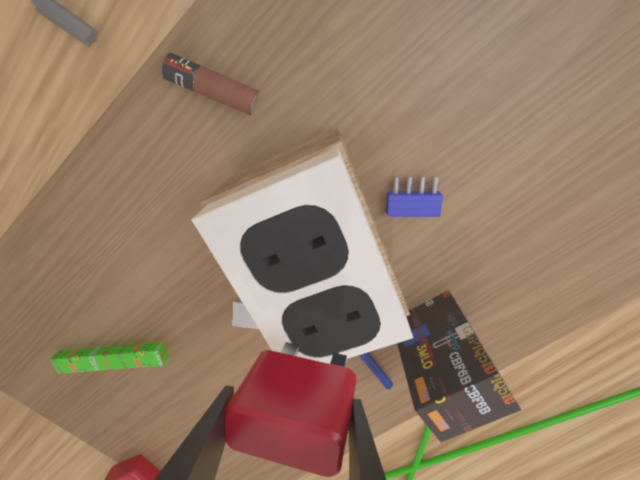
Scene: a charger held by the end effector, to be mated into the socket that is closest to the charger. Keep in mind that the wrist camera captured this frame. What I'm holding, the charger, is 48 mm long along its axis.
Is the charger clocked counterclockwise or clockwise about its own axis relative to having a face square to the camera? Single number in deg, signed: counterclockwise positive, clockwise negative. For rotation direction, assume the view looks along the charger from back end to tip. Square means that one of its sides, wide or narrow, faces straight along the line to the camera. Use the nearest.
13

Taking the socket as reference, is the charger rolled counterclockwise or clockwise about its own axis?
Clockwise

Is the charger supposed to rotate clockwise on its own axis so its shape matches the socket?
No

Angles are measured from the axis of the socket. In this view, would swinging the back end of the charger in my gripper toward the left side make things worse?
Yes

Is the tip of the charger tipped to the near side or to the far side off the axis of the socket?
Far side

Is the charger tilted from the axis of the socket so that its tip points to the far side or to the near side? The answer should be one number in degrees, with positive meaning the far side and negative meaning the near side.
5

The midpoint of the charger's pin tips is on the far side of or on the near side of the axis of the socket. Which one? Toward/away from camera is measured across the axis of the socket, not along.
Far side

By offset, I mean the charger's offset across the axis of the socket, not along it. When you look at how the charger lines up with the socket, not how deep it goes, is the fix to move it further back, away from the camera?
No
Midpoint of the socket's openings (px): (330, 323)
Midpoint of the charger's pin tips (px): (315, 351)
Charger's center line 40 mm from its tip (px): (288, 423)
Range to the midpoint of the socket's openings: 16.7 cm
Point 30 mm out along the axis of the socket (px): (331, 371)
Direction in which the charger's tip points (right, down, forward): [0.23, -0.31, 0.92]
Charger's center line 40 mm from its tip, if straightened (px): (311, 433)
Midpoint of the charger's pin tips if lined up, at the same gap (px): (331, 342)
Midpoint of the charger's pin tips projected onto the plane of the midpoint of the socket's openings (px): (317, 332)
